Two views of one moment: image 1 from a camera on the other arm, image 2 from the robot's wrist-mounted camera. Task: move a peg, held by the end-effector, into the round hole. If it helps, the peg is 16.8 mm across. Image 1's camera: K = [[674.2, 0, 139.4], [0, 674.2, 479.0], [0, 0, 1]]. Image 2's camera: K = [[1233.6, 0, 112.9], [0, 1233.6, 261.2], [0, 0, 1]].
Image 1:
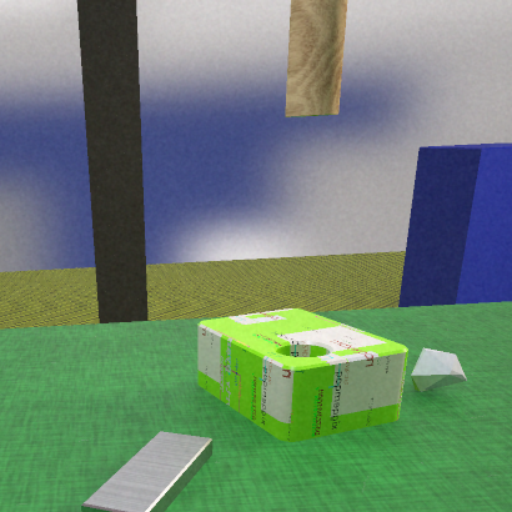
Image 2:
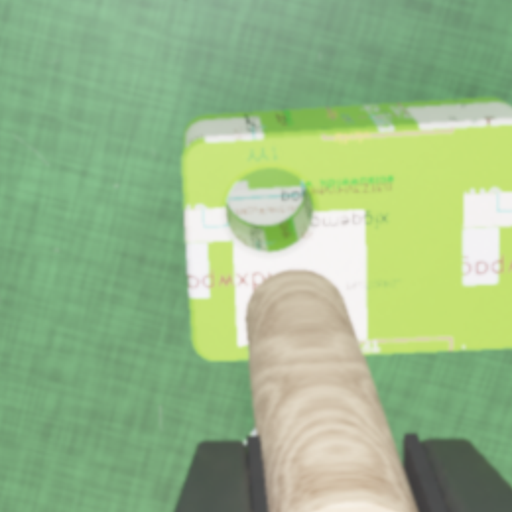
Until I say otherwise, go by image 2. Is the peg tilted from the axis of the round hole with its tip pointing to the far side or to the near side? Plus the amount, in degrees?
0 degrees
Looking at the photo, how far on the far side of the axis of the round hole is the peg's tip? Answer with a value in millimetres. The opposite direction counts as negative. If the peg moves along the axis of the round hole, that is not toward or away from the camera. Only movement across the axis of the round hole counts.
-3
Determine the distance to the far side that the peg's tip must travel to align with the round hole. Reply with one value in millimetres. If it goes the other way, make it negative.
+3
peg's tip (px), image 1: [311, 115]
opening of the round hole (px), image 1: [303, 348]
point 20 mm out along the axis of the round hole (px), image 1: [306, 294]
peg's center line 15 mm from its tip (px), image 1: [315, 61]
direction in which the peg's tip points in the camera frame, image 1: [0.04, 0.89, 0.45]
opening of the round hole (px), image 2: [269, 211]
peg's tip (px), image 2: [296, 317]
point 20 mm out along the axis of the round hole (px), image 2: [275, 236]
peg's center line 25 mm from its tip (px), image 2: [308, 375]
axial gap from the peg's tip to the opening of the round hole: 77 mm
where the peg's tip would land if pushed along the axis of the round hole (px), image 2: [270, 199]
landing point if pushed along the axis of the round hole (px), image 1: [296, 349]
